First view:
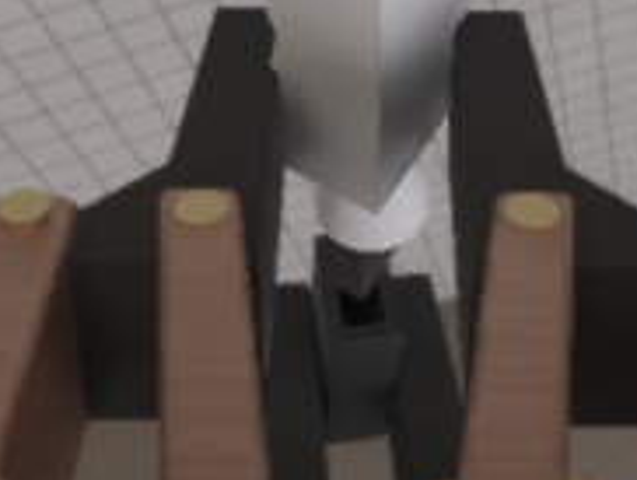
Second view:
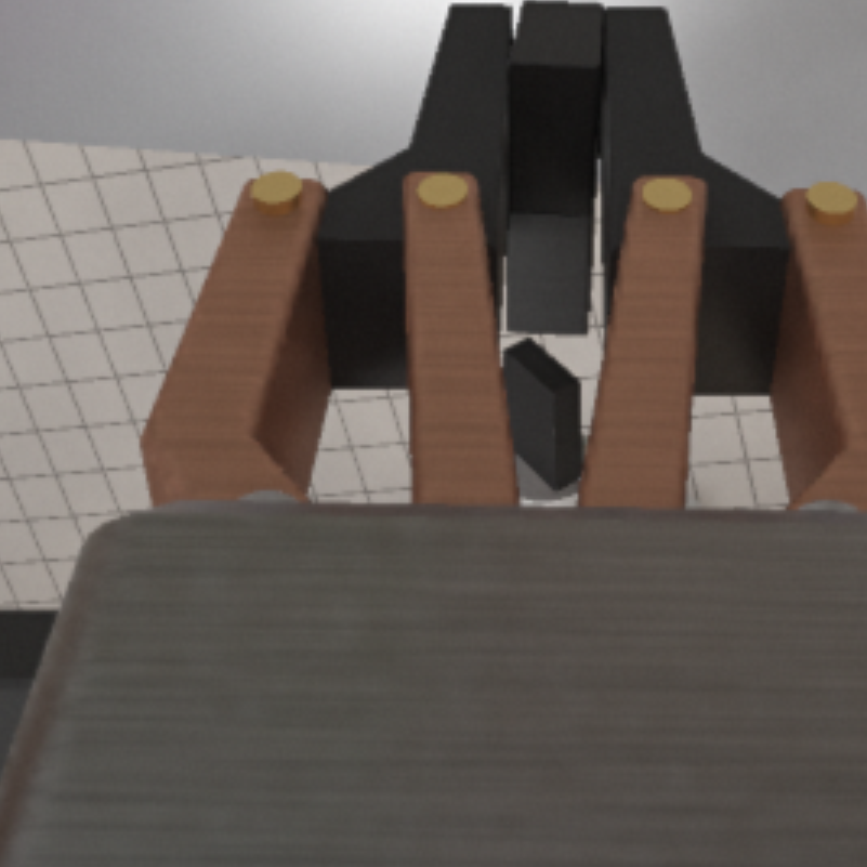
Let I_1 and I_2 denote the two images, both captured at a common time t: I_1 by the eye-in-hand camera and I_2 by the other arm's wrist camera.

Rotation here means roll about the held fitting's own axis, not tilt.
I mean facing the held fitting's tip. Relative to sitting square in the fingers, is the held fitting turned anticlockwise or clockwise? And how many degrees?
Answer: Anticlockwise, 31°
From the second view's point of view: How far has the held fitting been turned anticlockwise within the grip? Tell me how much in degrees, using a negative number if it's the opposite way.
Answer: 31
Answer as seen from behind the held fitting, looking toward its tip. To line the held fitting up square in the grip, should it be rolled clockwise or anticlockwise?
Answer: Anticlockwise
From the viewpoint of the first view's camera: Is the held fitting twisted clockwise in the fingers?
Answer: Yes
